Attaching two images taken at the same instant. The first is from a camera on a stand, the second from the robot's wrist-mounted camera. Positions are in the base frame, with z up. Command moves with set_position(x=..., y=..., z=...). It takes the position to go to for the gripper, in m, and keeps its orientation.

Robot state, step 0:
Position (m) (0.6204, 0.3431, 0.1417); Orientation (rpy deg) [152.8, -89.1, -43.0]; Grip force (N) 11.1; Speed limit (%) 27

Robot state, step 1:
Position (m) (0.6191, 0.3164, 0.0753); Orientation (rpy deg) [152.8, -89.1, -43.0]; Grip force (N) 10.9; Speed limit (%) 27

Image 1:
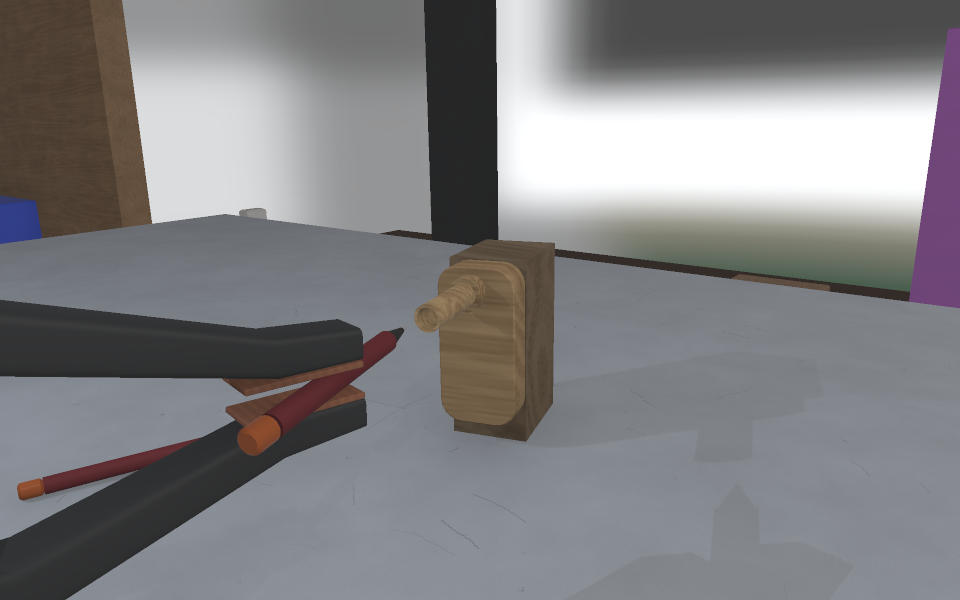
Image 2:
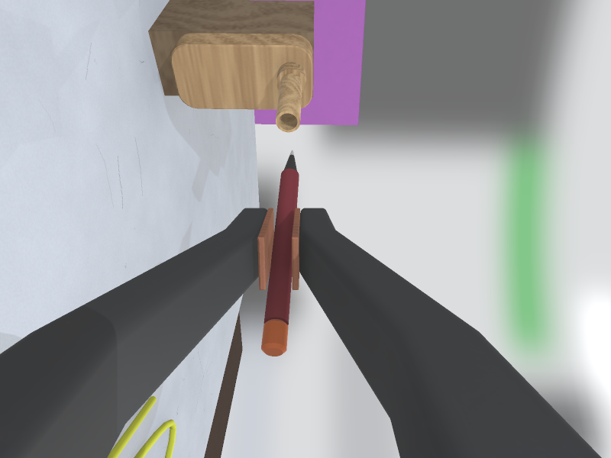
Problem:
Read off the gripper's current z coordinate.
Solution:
0.0753
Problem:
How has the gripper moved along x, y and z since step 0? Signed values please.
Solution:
(-0.0013, -0.0267, -0.0664)
